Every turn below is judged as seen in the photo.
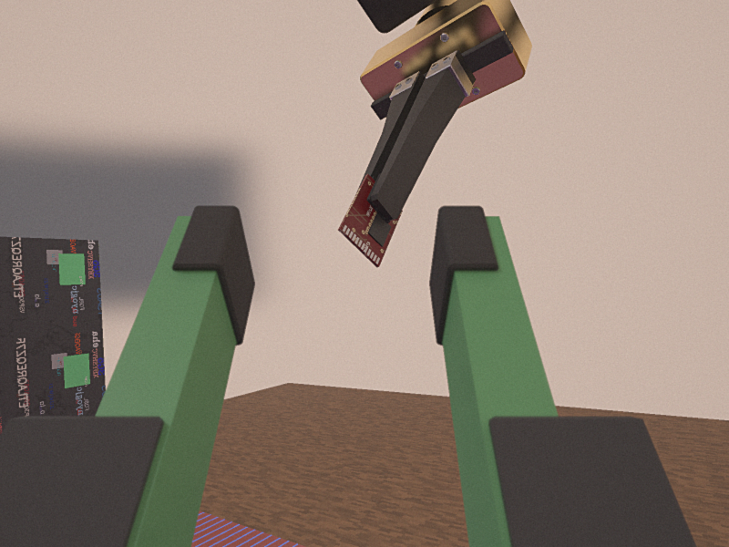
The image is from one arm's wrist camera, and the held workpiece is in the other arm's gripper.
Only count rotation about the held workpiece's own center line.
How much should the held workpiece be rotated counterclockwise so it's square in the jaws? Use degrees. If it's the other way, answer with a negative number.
-6.0
